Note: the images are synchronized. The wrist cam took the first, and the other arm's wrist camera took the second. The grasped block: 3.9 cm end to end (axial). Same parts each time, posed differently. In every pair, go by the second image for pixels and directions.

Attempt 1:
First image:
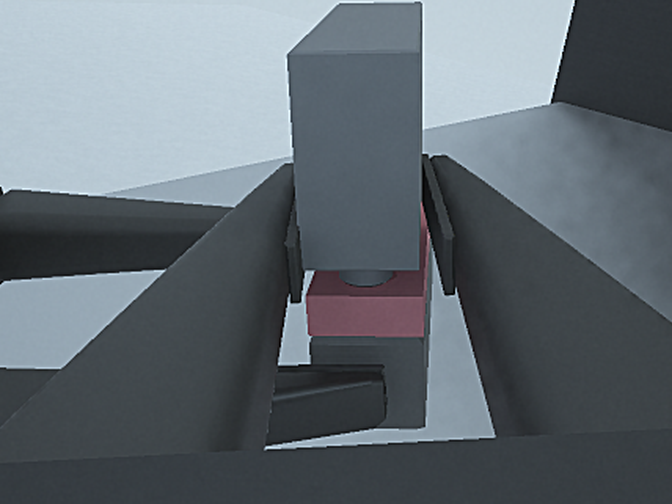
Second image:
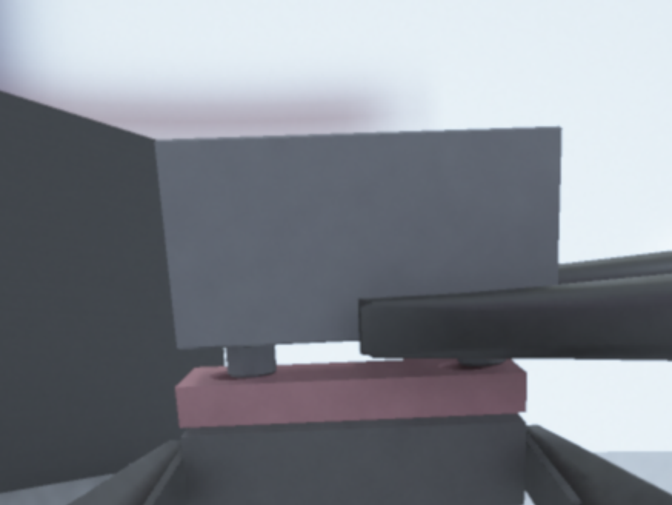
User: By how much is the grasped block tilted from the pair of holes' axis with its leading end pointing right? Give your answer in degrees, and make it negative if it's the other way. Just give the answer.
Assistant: 0.1
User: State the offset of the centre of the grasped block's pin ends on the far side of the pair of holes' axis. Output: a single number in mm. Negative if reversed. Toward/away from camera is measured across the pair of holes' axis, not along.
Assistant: -0.8
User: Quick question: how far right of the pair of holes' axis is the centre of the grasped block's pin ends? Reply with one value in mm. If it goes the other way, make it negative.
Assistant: 2.9
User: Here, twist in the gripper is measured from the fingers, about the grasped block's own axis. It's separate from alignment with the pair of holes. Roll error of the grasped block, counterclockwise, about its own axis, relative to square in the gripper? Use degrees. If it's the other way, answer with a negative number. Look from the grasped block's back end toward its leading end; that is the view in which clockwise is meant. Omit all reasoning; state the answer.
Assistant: -5.1
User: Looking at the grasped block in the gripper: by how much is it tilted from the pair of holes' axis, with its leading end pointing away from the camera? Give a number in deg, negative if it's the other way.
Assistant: -0.9
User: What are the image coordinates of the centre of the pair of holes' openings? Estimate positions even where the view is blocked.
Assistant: (351, 369)
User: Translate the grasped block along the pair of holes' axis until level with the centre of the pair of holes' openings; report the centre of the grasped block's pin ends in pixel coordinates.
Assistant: (367, 370)
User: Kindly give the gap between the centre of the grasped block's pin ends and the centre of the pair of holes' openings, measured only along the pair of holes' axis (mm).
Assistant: 0.2 mm

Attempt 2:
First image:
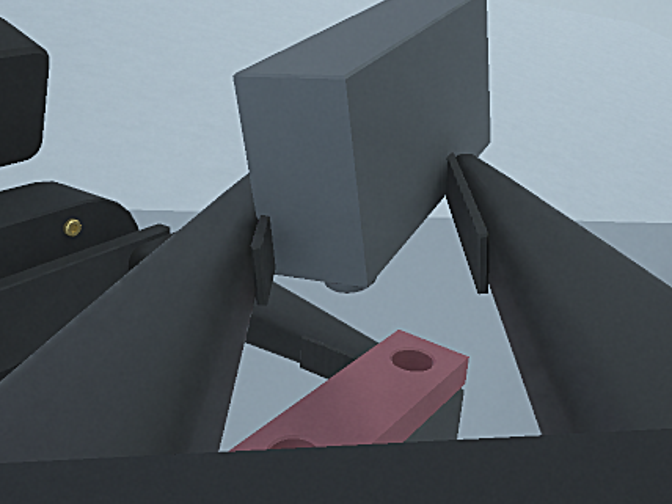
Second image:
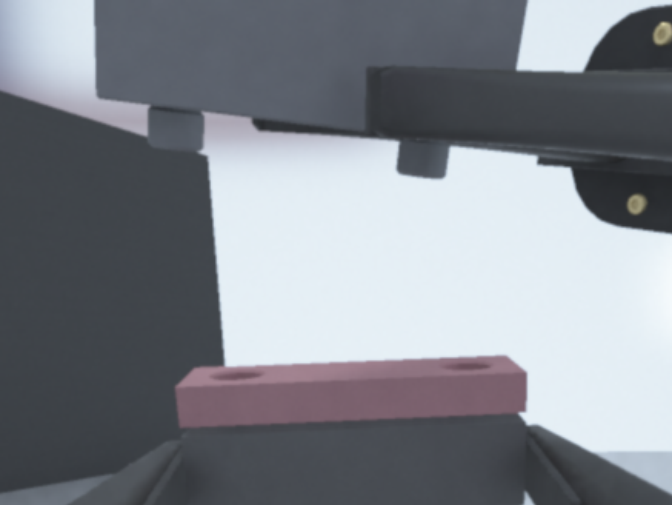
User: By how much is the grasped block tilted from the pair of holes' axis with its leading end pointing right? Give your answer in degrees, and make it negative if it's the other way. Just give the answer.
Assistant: -8.2
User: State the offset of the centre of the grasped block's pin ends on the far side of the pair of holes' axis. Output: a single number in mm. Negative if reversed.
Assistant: 1.1
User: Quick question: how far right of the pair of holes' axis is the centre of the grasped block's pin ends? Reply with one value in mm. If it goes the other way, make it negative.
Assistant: -6.8
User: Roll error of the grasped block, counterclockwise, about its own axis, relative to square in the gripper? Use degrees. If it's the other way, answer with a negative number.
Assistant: -25.7
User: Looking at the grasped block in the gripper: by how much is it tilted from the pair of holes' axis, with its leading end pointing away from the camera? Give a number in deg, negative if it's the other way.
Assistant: 6.5
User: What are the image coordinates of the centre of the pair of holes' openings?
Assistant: (351, 369)
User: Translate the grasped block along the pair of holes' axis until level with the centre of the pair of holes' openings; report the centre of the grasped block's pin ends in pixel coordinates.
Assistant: (314, 370)
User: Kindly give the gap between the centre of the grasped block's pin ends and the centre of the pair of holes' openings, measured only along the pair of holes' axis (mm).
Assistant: 35.4 mm

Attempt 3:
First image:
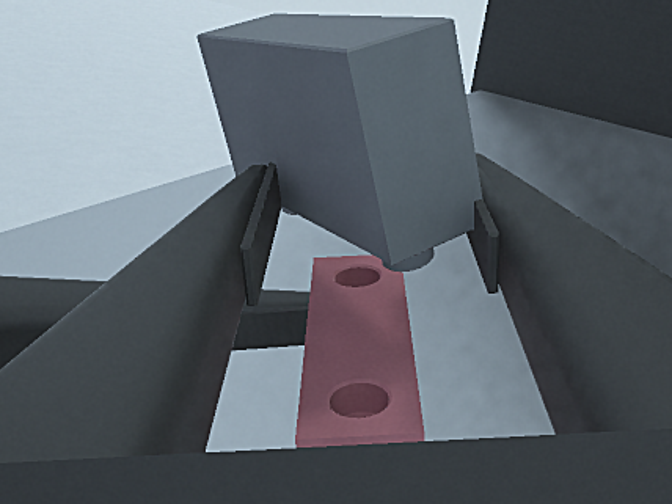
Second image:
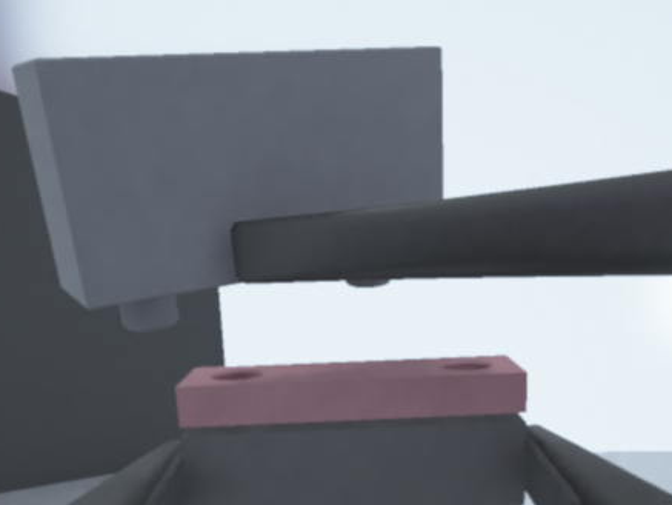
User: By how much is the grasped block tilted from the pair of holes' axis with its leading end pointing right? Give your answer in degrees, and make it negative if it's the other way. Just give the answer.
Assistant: 1.6
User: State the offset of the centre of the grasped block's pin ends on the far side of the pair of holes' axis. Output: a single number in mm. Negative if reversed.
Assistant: -0.1
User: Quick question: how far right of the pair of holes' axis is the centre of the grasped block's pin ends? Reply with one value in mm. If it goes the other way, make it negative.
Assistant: -14.3
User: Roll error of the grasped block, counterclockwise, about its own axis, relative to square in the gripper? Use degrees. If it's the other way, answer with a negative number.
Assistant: 29.2
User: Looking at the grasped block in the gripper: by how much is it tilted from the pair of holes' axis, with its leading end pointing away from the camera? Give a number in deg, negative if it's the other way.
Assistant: 8.7
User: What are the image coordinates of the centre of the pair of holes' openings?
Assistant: (351, 369)
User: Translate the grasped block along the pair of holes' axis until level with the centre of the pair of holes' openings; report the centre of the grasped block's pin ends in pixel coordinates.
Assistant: (273, 374)
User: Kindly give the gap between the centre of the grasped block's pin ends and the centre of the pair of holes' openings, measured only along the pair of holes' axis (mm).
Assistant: 12.7 mm

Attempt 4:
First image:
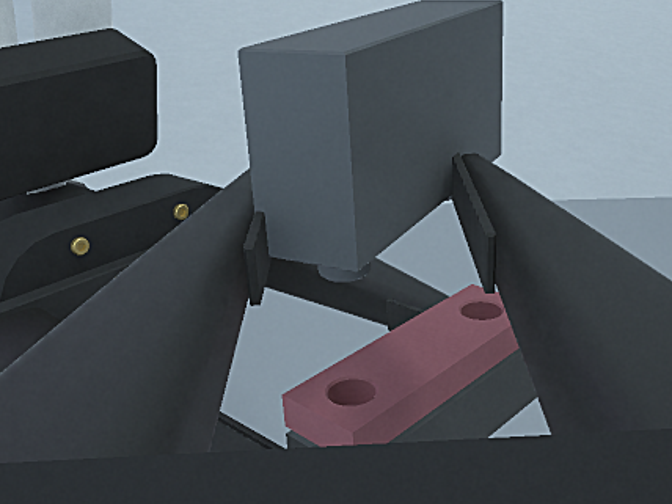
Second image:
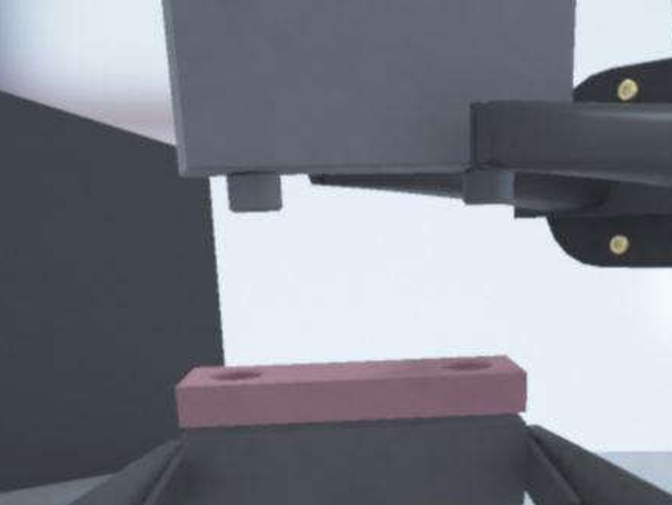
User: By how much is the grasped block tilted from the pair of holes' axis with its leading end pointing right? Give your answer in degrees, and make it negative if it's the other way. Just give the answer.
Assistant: 0.0
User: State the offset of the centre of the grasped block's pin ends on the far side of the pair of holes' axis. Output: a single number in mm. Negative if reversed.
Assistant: 0.1
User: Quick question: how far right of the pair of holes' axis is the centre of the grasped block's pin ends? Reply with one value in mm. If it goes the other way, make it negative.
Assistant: 5.5
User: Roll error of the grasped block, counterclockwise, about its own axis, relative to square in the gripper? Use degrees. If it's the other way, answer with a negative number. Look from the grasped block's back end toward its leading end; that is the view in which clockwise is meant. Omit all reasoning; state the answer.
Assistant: -29.1
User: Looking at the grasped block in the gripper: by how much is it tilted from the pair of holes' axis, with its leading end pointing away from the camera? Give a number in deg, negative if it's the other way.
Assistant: 0.0
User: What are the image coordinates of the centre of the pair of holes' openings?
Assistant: (351, 369)
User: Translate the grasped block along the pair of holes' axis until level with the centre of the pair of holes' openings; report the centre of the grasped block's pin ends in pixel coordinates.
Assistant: (382, 368)
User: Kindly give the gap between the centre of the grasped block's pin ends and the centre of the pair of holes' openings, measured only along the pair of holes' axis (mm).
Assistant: 27.8 mm

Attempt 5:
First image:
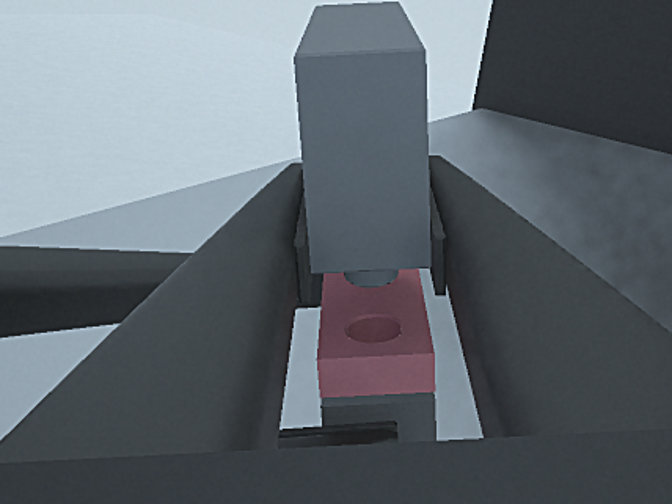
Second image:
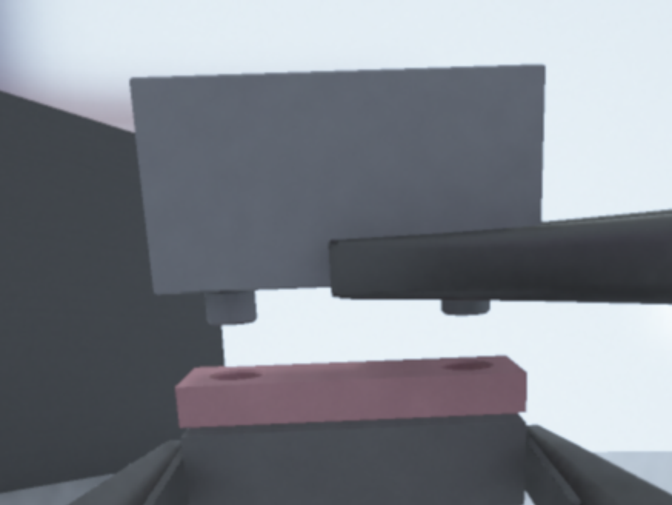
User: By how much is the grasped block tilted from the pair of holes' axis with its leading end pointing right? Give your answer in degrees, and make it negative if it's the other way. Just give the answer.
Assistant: 0.0
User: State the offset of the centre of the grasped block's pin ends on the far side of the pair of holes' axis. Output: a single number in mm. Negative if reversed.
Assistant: 0.0
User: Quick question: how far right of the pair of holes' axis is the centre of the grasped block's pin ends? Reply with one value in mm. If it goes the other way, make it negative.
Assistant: 0.0
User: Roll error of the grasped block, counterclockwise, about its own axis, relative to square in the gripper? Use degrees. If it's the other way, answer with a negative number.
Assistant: 0.0
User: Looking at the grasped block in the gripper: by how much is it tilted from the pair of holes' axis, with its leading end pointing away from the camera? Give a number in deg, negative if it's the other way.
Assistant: 0.0
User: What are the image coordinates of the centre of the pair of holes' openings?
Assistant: (351, 369)
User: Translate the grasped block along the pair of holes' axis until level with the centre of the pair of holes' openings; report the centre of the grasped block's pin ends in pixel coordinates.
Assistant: (351, 369)
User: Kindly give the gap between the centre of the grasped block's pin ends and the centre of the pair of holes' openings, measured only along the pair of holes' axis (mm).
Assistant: 9.3 mm
